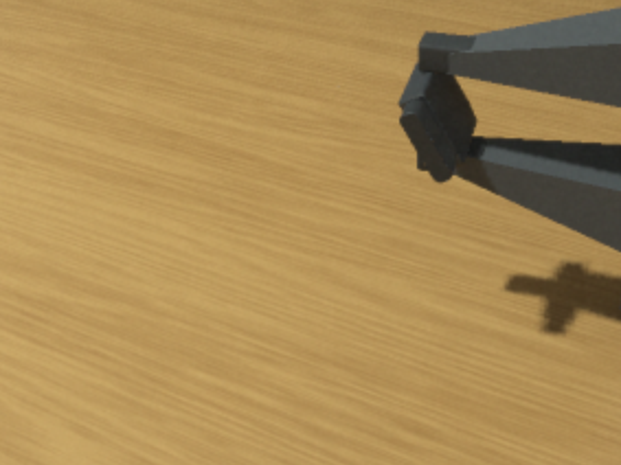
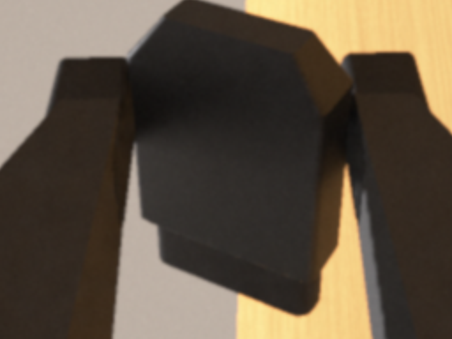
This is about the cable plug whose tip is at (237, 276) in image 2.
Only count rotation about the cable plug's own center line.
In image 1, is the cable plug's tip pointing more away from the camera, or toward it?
toward
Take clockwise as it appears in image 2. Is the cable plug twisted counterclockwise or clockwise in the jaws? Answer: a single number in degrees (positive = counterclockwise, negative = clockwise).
-30
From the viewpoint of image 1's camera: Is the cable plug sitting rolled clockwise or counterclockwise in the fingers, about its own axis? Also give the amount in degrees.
counterclockwise, 30°
